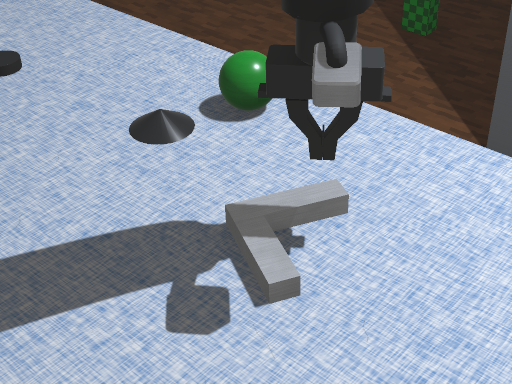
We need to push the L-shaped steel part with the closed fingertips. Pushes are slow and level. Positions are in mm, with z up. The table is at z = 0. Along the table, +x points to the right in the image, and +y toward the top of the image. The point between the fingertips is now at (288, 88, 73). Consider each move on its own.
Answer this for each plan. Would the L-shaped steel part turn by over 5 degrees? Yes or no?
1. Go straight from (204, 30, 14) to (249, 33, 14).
Yes
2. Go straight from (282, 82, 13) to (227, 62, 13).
No
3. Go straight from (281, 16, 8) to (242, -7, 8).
Yes
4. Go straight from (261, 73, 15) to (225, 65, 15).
No
